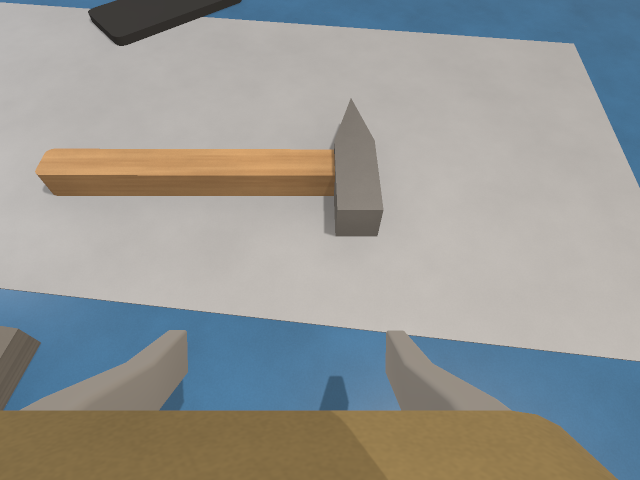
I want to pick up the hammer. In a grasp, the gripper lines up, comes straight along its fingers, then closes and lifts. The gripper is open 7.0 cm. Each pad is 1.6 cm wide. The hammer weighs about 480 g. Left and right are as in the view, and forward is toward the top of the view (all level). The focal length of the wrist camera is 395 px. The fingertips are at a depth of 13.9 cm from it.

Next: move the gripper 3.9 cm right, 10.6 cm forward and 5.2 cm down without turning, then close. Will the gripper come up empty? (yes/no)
no
